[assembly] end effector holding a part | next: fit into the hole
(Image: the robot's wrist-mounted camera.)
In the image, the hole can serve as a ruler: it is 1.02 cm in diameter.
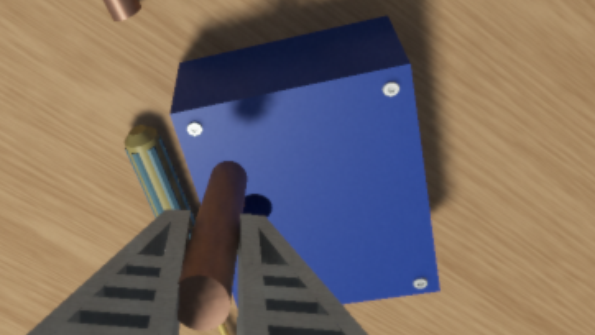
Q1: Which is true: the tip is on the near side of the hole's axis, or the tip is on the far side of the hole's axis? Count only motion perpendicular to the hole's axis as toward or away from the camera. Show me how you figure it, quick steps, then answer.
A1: Tip at (228, 178), hole at (254, 207)
Gap along the axis ≈ 18.8 mm
Pushed straight in, it lands at (230, 136)
Its miss has a component of 70.6 px to the near side
Scale that way ≈ 2.88 px/mm
Offset = 70.6 / 2.88 = 24.5 mm
Answer: near side
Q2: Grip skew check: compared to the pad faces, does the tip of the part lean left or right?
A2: right
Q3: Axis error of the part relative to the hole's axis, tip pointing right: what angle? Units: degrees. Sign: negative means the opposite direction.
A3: +3
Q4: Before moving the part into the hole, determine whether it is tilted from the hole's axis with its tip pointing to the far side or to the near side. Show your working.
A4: If it were straight, the part would be seen about 37° from end-on
It's seen about 17° from end-on
Its tail end leans 37 - 17 = 20° to the near side, so its tip points to the far side
Answer: far side
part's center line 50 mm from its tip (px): (209, 261)
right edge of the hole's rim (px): (272, 207)
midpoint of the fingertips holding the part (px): (214, 228)
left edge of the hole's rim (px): (237, 207)
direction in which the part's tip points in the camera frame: [0.15, -0.20, 0.97]
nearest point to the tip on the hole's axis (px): (255, 253)
